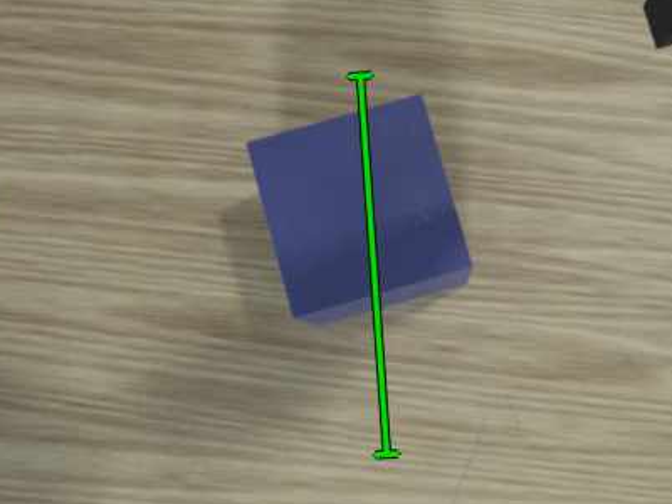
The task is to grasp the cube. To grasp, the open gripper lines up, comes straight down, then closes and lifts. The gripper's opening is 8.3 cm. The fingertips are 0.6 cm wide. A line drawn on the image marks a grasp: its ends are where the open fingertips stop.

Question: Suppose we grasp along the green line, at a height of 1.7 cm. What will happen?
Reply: It's held firmly, and lifts cleanly.
